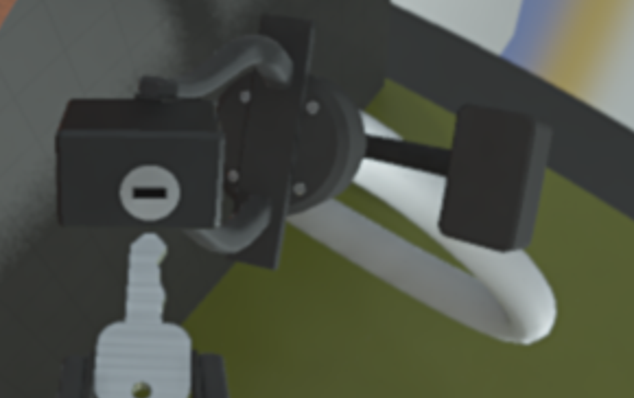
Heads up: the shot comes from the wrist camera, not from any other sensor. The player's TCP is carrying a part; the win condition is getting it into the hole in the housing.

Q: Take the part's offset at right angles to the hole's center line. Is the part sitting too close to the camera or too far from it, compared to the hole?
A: Too far
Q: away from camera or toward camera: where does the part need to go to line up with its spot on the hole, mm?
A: toward camera, 4 mm
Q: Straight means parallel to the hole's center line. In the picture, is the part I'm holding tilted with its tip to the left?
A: No
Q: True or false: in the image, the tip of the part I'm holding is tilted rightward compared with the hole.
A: True
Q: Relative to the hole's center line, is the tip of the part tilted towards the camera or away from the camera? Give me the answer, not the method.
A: towards
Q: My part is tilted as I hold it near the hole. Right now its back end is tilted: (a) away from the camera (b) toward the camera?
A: a
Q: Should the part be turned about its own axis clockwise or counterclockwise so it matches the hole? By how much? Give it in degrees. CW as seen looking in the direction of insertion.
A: clockwise, 2°
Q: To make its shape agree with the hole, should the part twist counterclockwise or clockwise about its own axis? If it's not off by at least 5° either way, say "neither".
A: neither
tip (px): (150, 237)
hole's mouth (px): (149, 193)
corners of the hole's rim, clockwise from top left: (132, 187), (167, 187), (167, 199), (132, 198)
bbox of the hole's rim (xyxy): [132, 187, 167, 199]
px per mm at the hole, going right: 4.2
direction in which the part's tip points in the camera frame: [0.04, -0.81, 0.58]
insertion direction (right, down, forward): [-0.01, -0.40, 0.92]
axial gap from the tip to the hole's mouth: 17 mm
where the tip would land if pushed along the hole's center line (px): (149, 206)
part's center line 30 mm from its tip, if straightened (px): (151, 310)
